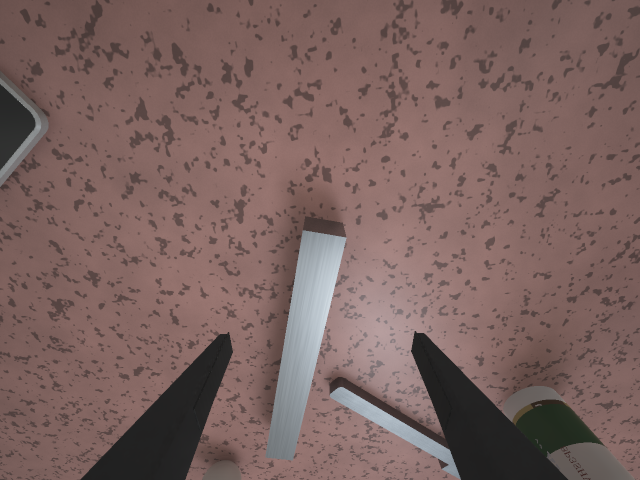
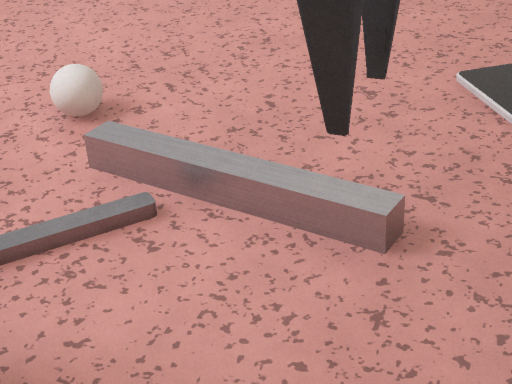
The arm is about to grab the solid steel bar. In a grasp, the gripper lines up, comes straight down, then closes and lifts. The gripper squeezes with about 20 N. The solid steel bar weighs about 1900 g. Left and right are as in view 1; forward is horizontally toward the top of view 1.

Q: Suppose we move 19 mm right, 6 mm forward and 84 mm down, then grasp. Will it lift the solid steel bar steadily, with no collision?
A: No

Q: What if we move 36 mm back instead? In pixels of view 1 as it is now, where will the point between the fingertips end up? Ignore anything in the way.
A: (321, 393)

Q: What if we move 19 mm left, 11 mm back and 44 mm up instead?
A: (262, 470)

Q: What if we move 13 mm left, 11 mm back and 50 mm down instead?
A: (302, 296)

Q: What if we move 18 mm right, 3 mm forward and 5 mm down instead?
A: (359, 329)

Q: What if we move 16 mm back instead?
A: (321, 366)

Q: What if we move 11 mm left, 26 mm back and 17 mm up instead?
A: (296, 415)

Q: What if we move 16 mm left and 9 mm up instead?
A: (286, 356)

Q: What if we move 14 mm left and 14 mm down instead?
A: (294, 321)
